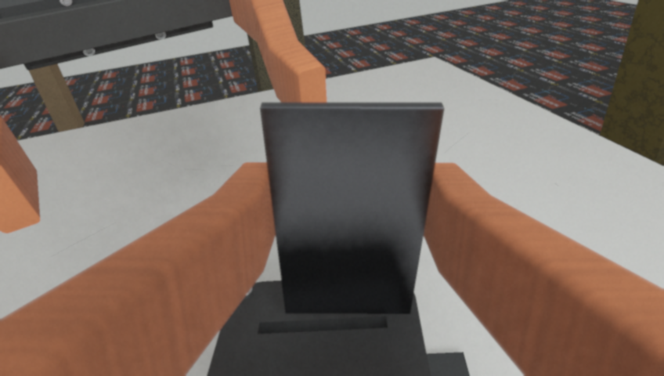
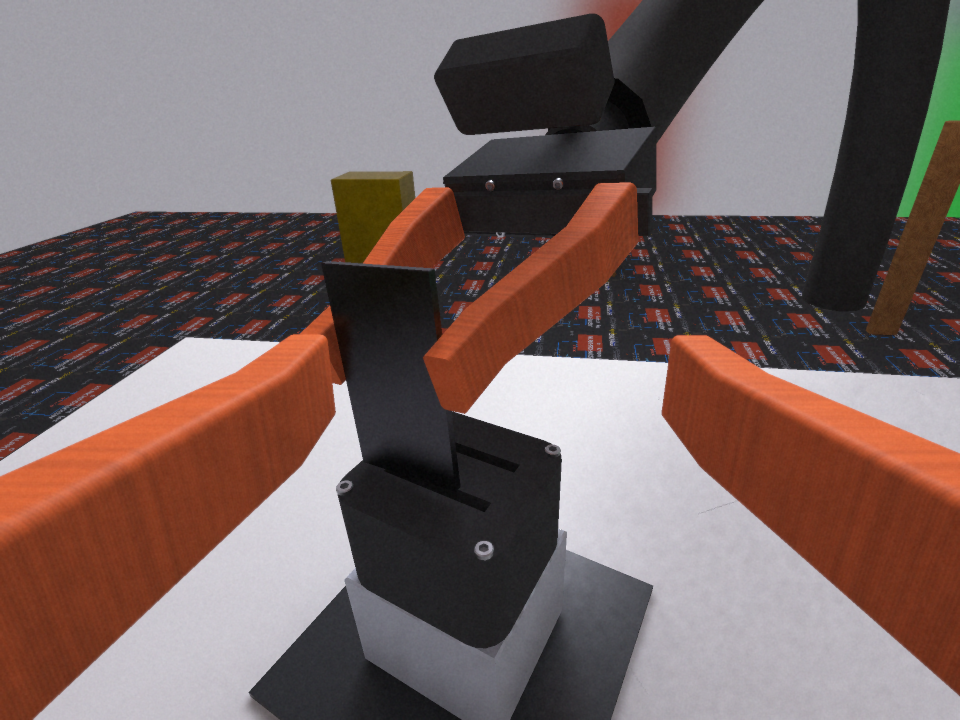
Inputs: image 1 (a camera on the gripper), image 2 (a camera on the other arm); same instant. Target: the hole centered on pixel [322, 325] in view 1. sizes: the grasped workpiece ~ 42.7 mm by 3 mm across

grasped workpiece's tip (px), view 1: [347, 310]
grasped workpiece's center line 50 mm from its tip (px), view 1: [350, 196]
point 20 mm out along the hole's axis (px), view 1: [315, 284]
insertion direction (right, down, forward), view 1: [0.08, 0.83, 0.55]
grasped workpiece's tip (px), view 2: [409, 474]
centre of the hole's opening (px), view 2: [434, 486]
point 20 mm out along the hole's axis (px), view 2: [430, 443]
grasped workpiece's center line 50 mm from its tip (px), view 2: [388, 348]
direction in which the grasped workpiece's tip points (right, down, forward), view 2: [0.08, 0.91, 0.41]
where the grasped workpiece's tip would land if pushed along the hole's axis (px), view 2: [410, 482]
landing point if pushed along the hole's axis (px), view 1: [348, 317]
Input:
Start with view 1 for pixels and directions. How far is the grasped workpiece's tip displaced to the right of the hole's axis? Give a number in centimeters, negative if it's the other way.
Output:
+0.94
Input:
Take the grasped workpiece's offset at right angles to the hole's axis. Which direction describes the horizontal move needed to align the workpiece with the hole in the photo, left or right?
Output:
Left
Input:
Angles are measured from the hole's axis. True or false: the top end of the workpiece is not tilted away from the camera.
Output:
True
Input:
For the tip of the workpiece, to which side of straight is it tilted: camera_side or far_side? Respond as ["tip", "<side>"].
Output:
["tip", "far_side"]
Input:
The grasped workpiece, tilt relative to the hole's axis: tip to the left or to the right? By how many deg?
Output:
left, 4.3°
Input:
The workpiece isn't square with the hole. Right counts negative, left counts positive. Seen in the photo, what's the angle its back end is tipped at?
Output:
-4.3°
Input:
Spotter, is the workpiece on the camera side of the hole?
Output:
No
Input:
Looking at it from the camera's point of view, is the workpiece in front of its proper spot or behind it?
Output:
behind
